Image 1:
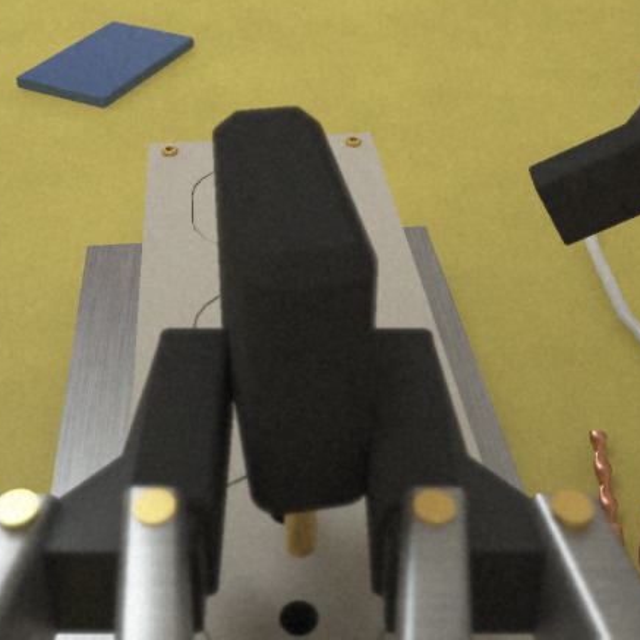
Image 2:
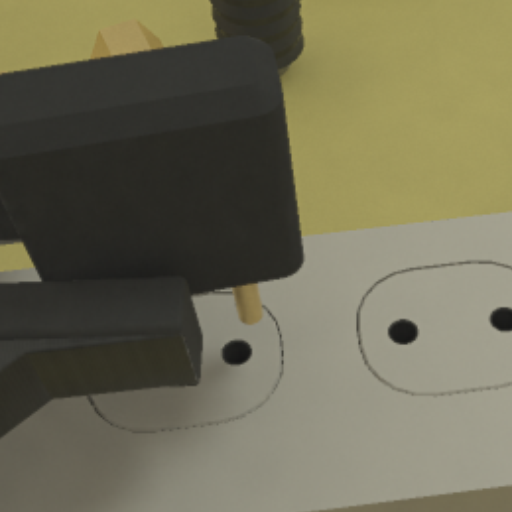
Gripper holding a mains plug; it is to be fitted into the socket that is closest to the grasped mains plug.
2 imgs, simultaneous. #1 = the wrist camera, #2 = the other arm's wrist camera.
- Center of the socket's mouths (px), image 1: (292, 561)
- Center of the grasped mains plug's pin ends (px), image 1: (289, 494)
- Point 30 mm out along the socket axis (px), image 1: (291, 410)
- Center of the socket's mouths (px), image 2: (184, 358)
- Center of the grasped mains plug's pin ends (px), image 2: (197, 326)
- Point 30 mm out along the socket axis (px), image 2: (150, 256)
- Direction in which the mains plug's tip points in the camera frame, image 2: [0.02, 0.54, 0.84]
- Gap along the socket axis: 0.0097 m
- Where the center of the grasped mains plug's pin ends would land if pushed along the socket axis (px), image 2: (206, 356)
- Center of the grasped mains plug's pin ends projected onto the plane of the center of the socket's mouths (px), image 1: (289, 539)

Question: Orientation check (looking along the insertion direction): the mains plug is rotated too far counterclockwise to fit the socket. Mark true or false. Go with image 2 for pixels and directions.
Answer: True

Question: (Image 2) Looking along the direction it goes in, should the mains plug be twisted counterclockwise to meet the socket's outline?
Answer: No.

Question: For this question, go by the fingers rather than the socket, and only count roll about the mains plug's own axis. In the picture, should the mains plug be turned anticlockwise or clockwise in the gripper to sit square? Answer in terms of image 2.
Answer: clockwise

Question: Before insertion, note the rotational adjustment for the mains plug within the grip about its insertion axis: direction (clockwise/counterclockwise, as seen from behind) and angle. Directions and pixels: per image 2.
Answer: Clockwise, 10°
